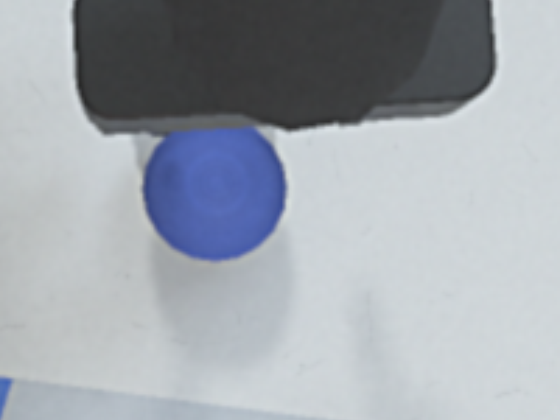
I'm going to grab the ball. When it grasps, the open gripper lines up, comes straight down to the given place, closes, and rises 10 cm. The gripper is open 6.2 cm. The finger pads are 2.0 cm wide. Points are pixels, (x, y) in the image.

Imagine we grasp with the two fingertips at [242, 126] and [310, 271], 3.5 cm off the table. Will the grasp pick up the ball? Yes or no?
No
